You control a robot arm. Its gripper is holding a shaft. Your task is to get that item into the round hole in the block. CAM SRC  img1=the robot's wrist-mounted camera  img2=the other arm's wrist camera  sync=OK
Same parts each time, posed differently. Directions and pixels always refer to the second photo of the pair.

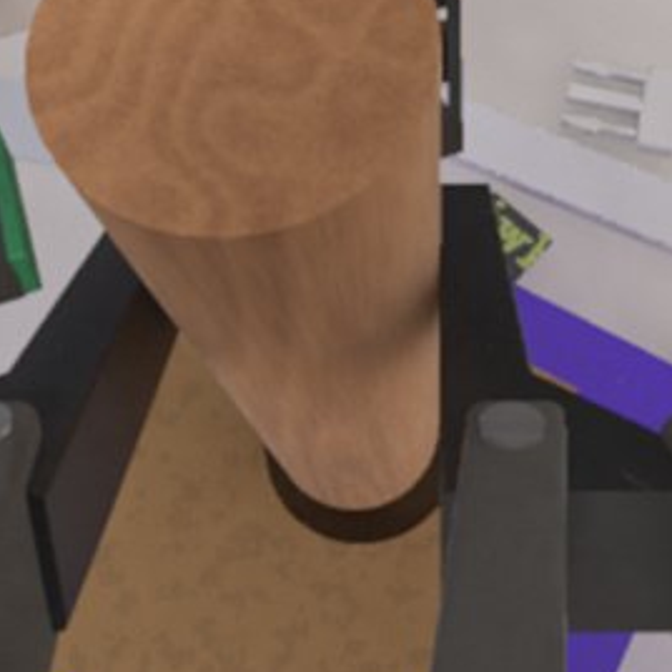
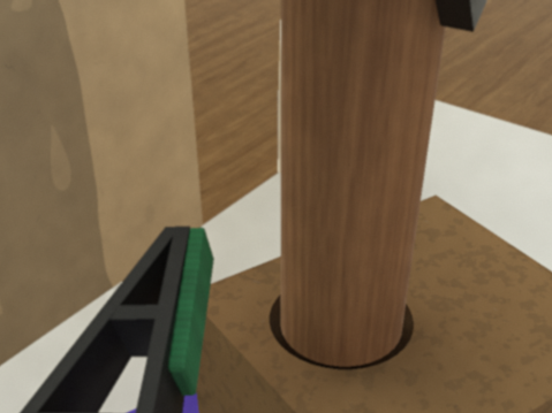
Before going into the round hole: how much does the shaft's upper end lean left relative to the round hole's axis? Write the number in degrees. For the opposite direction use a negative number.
0
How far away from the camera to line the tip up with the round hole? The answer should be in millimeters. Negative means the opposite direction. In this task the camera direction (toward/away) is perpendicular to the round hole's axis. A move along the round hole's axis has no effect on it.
+3
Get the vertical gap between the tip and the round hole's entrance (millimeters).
1 mm

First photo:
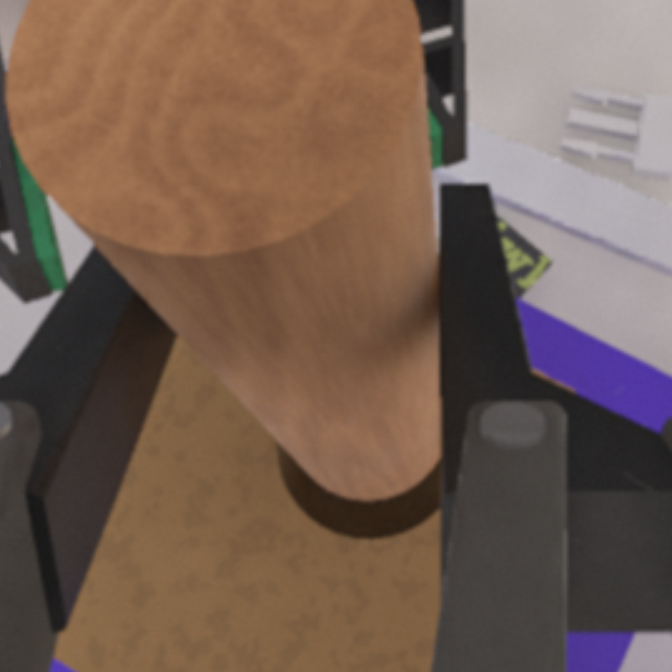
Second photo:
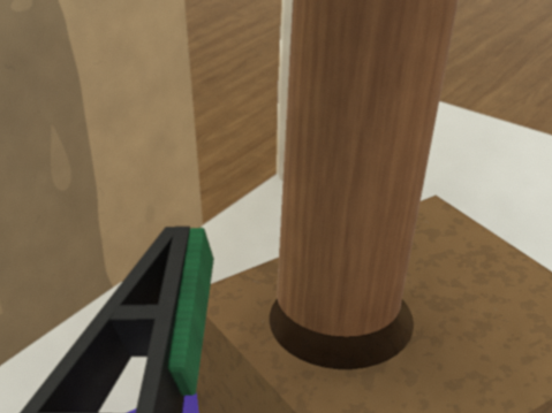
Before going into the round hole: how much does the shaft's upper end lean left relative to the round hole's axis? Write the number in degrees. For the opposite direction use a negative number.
-2
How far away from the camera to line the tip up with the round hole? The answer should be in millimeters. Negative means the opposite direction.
+2
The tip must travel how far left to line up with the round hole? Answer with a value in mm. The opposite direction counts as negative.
-1
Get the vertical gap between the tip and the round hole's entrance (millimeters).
8 mm

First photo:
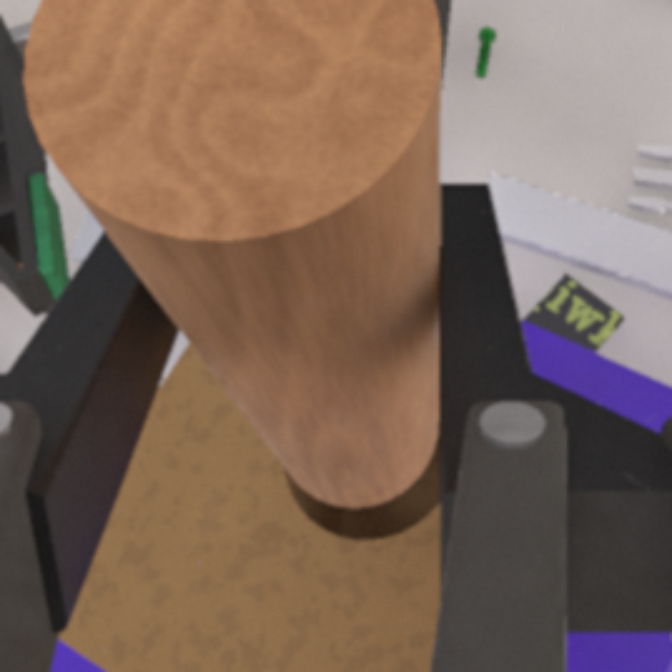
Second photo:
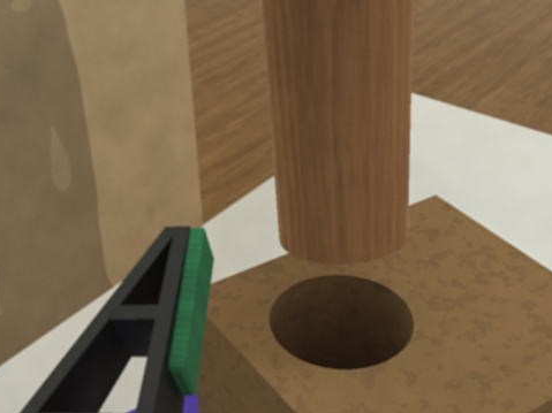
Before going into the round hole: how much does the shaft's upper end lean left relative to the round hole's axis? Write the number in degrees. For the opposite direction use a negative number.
+5
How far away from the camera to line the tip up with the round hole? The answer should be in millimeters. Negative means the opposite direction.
-3
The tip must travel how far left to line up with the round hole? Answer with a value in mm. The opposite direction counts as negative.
-1
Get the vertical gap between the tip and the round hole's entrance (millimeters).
21 mm

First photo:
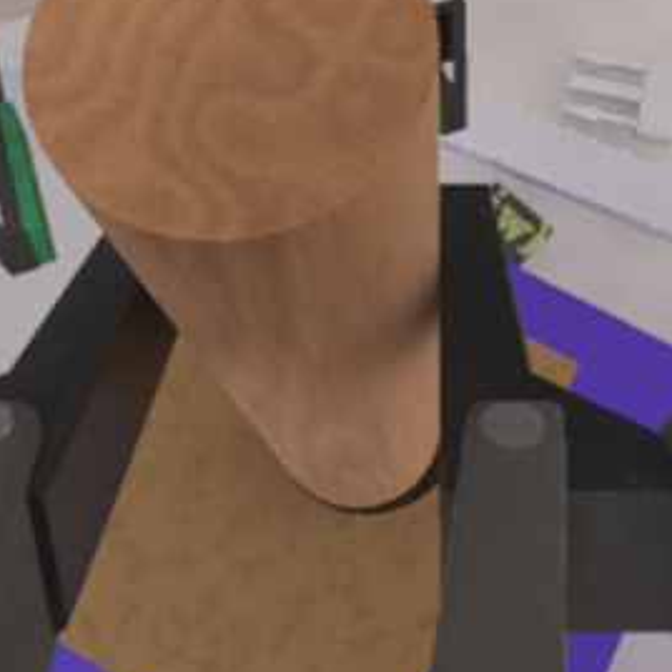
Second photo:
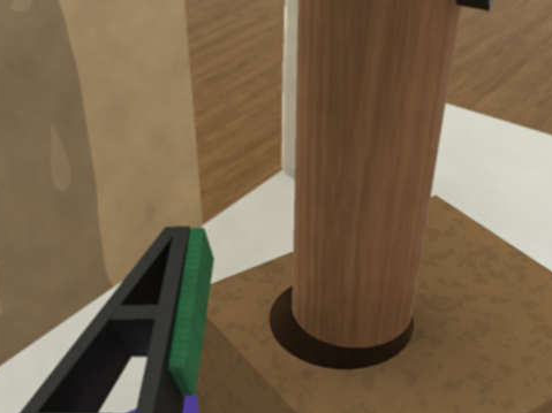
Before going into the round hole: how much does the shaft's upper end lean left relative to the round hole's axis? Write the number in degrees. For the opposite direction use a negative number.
0
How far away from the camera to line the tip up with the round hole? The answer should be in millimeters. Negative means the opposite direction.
-1
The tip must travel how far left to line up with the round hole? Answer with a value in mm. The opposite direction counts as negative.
+2
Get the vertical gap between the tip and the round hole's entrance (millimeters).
3 mm
